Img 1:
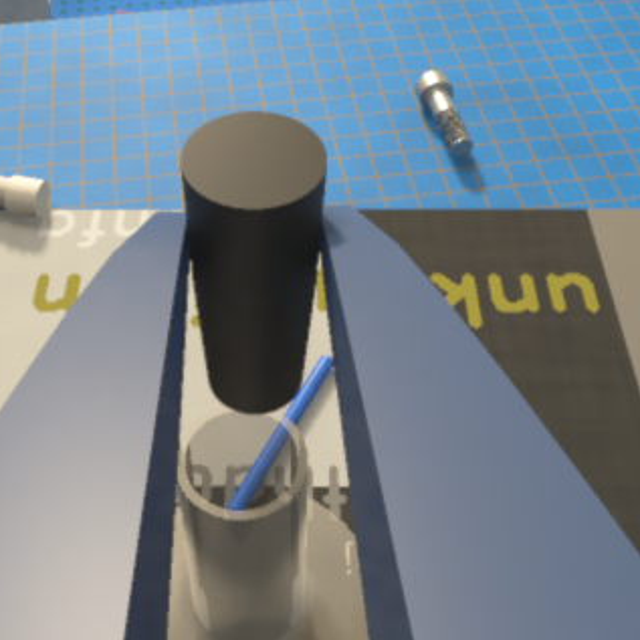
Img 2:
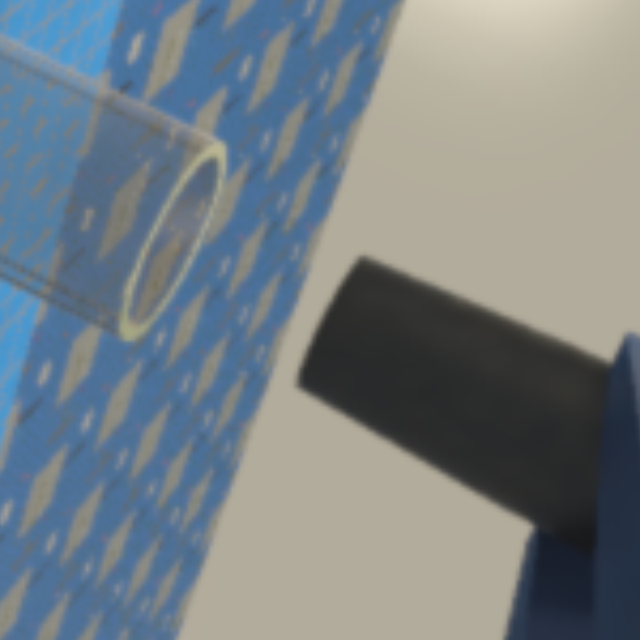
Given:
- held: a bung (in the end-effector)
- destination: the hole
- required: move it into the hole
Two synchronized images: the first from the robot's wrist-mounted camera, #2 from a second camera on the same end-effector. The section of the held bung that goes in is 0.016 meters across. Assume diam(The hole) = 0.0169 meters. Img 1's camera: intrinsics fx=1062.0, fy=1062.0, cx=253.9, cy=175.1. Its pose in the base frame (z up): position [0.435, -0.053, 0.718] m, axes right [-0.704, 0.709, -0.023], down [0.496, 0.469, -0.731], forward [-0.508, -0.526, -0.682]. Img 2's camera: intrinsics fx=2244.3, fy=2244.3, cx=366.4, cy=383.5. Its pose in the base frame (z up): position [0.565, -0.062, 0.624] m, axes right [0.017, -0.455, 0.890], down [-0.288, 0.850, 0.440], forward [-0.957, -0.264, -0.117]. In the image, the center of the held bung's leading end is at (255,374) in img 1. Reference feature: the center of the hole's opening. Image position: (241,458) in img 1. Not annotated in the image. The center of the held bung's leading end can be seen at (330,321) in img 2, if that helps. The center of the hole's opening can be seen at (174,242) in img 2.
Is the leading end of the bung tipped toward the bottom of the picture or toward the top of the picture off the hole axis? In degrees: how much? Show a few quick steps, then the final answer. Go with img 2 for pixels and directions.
Leading end at (330,321)
20 mm back along its center line: (528,421)
If it were straight, that would be at (529,419)
The difference has a component of 2.7 px toward the bottom of the picture
At about 11.2 px/mm, that's 2.7 / 11.2 = 0.2 mm
Its tail end leans asin(0.2 / 20) = 1° that way, so its leading end points toward the top of the picture
Answer: Up, 1 deg

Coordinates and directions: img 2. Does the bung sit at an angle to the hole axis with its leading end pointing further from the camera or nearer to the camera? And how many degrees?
Nearer, 1 deg

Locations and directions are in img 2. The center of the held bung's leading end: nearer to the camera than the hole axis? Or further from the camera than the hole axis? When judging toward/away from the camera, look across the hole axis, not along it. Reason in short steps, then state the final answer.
Img 2: leading end at (330,321), hole at (174,242)
Img 1: leading end at (255,374), hole at (241,458)
Let g be the gap along the axis, d the offset away from img 2's camera, and s the offset downward in img 2
s ≈ 0.2 mm
In img 2 it looks 15.7 mm out along the axis: 0.98 g + 0.22 d = 15.7
In img 1 it looks 11.3 mm out along the axis: 0.53 g + 0.72 d - 0.44 s = 11.3
Solving: g = 14.9 mm, d = 4.8 mm
Answer: Further
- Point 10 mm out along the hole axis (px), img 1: (239,419)
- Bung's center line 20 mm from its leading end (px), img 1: (254,279)
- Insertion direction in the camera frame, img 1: [0.02, 0.73, 0.68]
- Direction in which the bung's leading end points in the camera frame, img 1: [0.00, 0.74, 0.68]
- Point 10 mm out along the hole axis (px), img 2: (274,291)
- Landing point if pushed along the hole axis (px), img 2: (183,249)
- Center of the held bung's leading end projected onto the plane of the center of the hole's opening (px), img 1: (257,434)

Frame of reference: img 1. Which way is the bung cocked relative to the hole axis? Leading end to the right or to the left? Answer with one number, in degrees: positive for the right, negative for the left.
-1

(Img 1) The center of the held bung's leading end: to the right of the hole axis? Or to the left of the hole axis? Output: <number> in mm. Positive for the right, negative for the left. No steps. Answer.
2.6

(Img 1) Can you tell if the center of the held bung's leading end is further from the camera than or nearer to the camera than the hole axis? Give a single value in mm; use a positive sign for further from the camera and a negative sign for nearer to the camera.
3.9

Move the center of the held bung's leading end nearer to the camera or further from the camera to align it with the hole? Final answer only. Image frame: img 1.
Nearer
